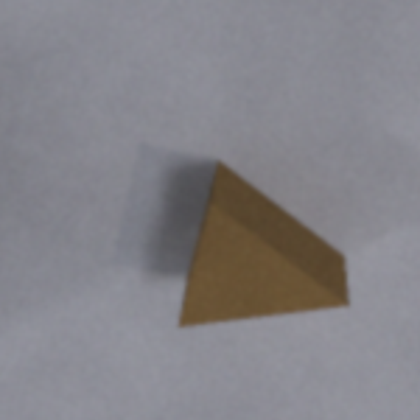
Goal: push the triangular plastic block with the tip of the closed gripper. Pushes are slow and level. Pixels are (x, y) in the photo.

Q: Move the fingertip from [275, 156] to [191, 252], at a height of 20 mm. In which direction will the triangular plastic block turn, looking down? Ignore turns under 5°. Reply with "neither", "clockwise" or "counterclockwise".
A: counterclockwise
